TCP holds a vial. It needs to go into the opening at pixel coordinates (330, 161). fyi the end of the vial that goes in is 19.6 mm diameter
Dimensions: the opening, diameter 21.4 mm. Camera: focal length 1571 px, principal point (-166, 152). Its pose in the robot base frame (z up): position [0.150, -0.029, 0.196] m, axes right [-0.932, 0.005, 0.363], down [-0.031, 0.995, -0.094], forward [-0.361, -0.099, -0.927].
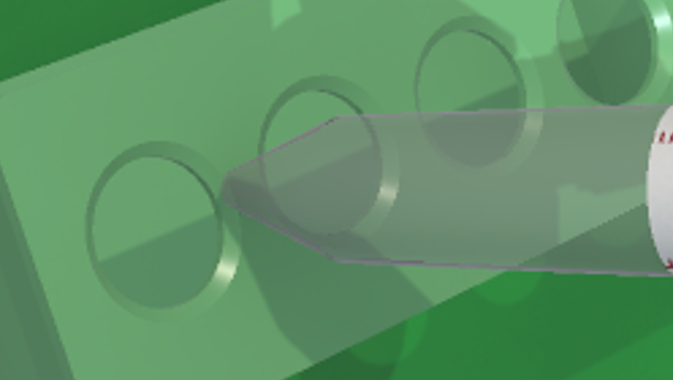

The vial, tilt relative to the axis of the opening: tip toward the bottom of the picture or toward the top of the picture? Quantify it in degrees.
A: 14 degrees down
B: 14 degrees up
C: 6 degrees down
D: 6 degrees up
D
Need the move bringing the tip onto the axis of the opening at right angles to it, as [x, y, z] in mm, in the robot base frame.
[-18.1, -4.5, 0.0]
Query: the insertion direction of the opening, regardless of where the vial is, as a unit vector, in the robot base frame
[0.00, 0.00, -1.00]
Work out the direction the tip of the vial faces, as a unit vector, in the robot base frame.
[0.35, -0.06, -0.94]
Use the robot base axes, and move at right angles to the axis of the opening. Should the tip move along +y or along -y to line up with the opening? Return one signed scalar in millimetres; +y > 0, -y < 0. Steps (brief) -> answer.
Move toward the bottom of the picture ≈ -2.1 mm, along [-0.13, 0.99, 0.00]
Move to the far side ≈ 18.6 mm, along [-0.99, -0.13, 0.00]
y: -2.1 × 0.99 + 18.6 × -0.13 = -4.5 mm
Answer: -4.5
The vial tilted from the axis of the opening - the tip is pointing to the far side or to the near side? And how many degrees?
Near side, 20 degrees
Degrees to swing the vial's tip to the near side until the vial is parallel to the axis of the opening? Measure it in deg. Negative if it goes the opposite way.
-20
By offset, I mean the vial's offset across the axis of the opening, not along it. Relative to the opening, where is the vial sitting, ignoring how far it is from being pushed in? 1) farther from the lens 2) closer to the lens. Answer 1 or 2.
2
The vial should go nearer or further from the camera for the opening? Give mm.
Further, 18.6 mm.
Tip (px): (231, 188)
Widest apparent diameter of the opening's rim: 146 px
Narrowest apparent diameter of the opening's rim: 118 px
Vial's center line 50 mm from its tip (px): (594, 190)
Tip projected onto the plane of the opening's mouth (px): (226, 189)
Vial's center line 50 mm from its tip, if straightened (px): (498, 156)
